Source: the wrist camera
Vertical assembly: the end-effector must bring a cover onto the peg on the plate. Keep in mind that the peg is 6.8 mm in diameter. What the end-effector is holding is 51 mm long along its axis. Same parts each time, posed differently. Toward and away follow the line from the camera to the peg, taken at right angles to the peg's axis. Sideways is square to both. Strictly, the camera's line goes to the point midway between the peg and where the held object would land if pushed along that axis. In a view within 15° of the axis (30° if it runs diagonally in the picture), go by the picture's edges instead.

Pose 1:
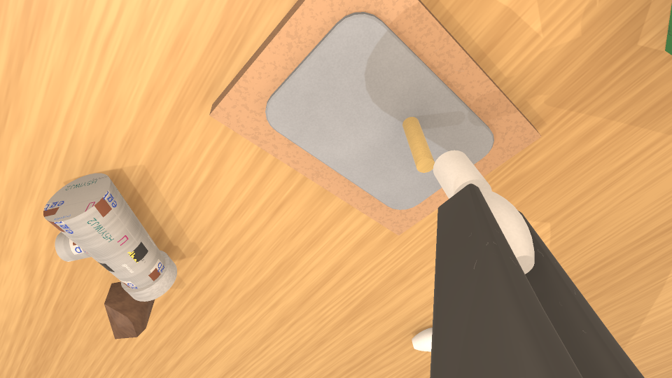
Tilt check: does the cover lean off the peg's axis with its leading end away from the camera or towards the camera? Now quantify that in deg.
away, 7.0°
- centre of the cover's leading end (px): (450, 166)
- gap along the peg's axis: 2.9 mm

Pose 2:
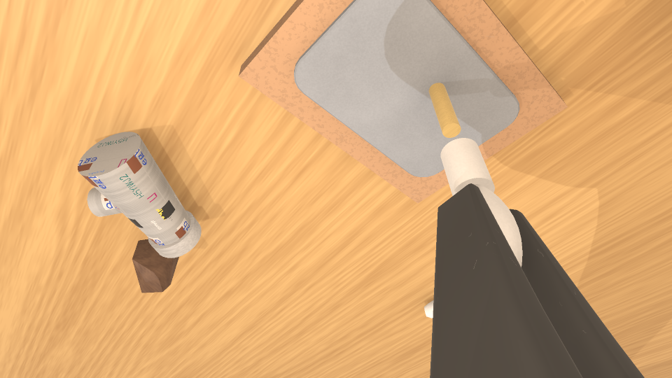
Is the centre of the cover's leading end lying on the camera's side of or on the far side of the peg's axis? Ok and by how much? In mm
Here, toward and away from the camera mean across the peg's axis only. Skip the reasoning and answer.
0.0 mm
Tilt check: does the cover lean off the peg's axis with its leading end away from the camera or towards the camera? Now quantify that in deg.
0.0°
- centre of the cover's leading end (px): (459, 152)
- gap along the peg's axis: 12.0 mm

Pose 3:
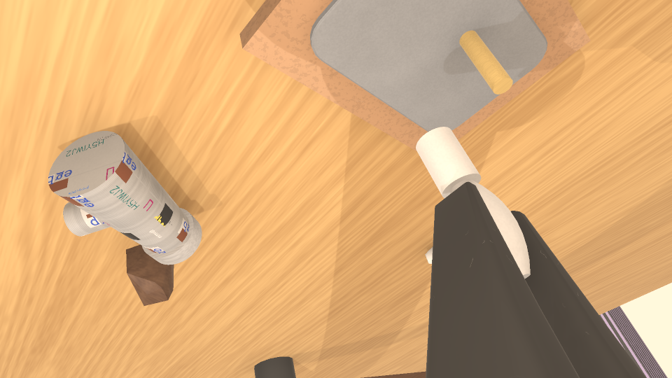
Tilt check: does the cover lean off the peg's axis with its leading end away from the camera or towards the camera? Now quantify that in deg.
towards, 5.9°
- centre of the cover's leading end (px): (433, 139)
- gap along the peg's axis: 7.9 mm

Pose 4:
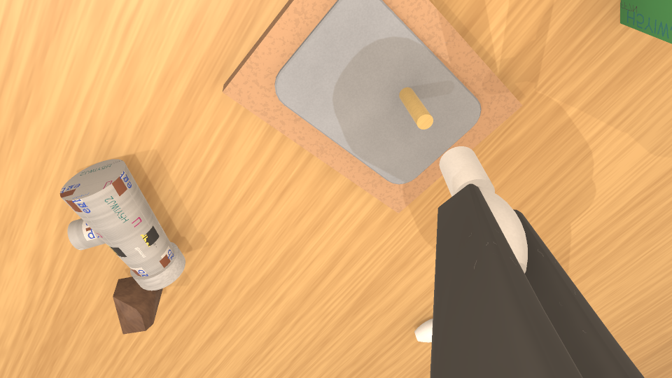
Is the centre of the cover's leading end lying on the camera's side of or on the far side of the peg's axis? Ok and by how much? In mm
far side, 3.8 mm
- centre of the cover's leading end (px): (457, 161)
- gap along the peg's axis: 26.7 mm

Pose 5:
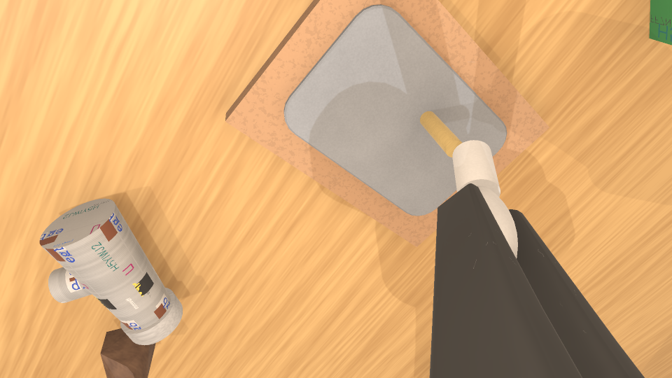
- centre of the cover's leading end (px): (471, 154)
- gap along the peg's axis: 5.6 mm

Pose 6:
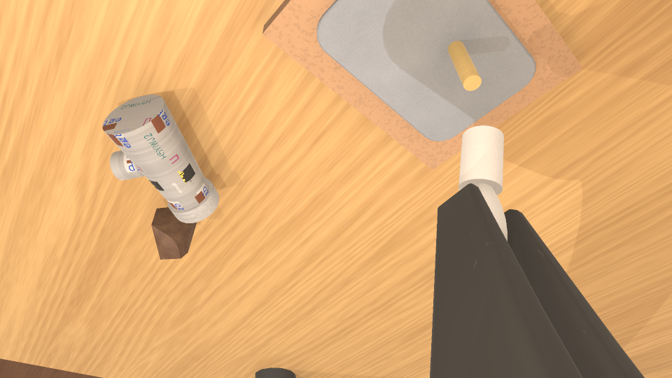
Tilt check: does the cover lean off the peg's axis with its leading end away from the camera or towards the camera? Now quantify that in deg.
towards, 9.5°
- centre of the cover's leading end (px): (482, 136)
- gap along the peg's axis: 29.6 mm

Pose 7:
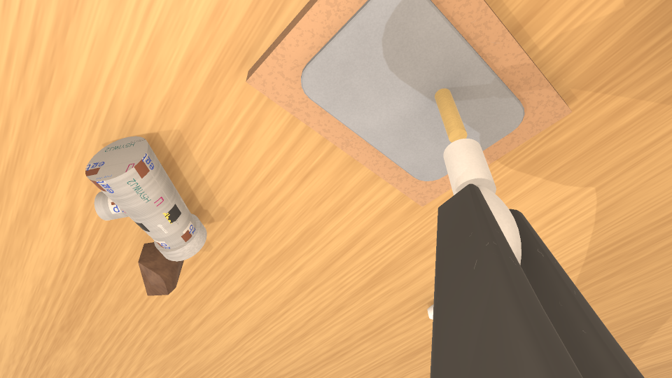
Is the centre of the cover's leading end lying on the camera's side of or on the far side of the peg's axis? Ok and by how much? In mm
camera's side, 2.5 mm
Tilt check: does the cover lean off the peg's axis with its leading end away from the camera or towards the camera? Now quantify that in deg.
away, 0.9°
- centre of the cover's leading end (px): (462, 152)
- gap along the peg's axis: 11.4 mm

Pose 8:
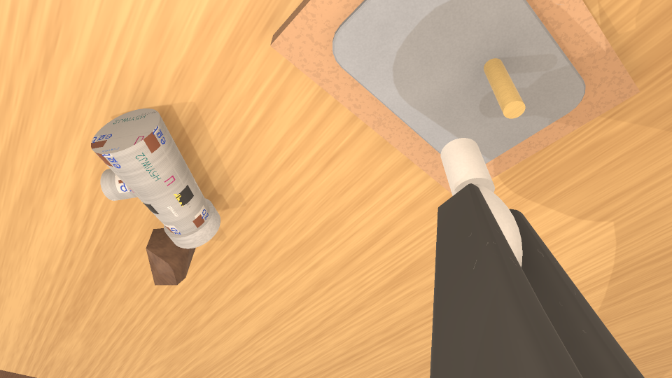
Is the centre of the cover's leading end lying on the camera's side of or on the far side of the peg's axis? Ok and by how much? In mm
far side, 8.3 mm
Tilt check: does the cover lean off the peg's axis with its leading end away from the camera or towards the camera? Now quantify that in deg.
towards, 1.7°
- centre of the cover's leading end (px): (459, 152)
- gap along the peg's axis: 0.4 mm
